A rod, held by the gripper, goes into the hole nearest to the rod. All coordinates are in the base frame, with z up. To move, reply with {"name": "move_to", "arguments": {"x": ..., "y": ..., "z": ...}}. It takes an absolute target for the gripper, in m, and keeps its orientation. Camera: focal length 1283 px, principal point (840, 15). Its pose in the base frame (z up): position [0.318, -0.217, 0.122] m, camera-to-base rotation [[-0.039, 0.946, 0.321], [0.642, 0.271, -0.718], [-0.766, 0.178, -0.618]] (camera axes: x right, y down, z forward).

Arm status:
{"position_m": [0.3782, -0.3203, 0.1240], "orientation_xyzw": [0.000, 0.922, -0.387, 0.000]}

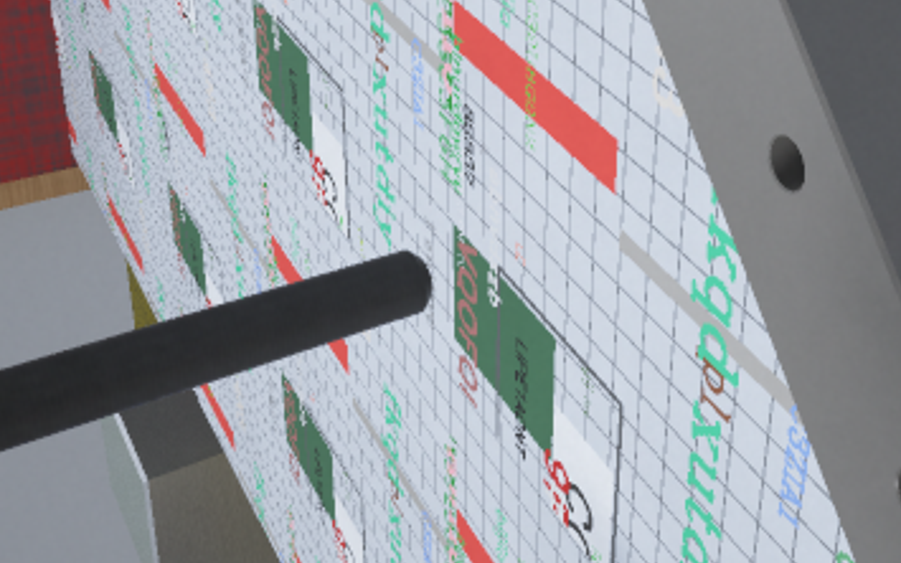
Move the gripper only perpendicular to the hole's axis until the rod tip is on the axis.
{"name": "move_to", "arguments": {"x": 0.3781, "y": -0.3202, "z": 0.1240}}
